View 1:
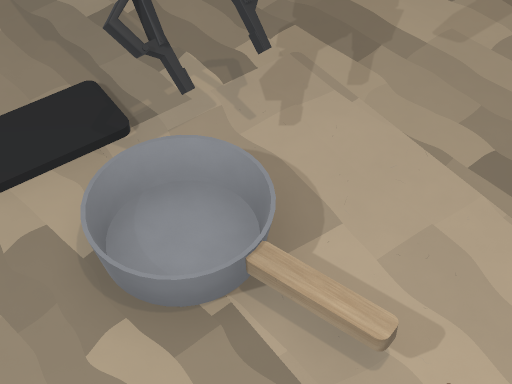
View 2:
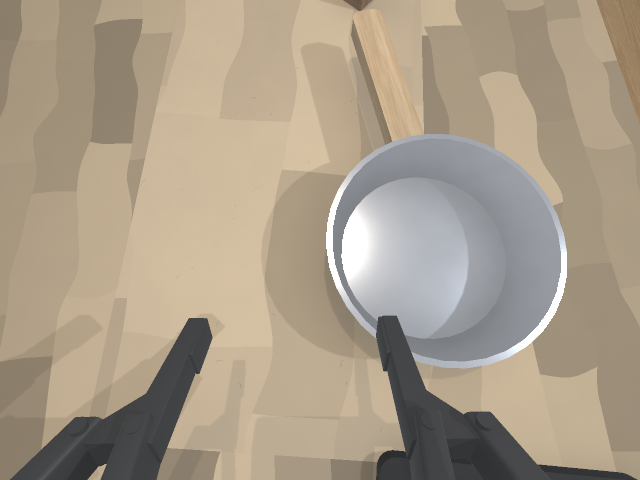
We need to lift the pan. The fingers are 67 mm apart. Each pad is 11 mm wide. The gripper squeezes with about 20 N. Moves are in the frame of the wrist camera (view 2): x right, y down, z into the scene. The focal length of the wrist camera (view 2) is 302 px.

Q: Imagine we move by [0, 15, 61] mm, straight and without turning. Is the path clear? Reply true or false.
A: false

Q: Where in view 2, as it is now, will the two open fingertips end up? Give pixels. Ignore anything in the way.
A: [246, 322] and [357, 321]

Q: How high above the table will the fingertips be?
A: 28 mm
